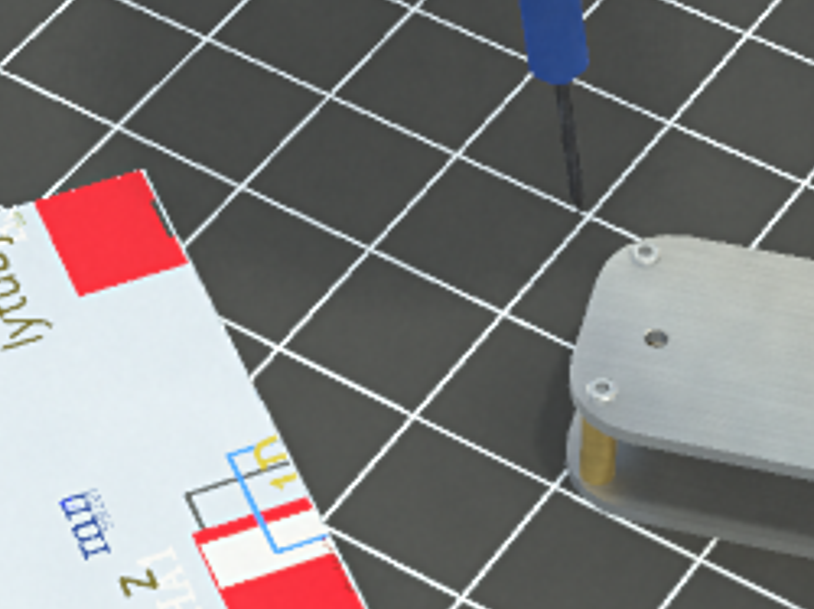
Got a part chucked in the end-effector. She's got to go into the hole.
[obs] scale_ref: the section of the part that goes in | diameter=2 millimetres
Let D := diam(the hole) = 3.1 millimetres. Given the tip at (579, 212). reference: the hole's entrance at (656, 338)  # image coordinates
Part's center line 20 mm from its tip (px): (563, 97)
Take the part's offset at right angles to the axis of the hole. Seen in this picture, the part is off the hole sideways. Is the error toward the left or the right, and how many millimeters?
Toward the left, 12 mm
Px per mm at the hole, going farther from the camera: 5.4
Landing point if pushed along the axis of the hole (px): (579, 220)
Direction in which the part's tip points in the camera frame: [0.16, 0.75, 0.64]
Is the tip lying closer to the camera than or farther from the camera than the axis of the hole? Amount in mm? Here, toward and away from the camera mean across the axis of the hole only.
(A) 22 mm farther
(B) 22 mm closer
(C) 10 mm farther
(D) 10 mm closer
A
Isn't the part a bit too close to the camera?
No
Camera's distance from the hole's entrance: 46.9 cm
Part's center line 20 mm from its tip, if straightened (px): (584, 110)
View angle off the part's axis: 53°
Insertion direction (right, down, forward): [0.03, 0.64, 0.77]
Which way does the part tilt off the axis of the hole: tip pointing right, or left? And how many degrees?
9° right
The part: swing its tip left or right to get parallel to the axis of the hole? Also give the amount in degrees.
9° left
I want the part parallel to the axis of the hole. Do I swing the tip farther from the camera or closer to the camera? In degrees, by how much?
9° farther
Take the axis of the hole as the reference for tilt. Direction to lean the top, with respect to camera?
Toward the camera.
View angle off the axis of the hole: 42°
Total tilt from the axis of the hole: 12°
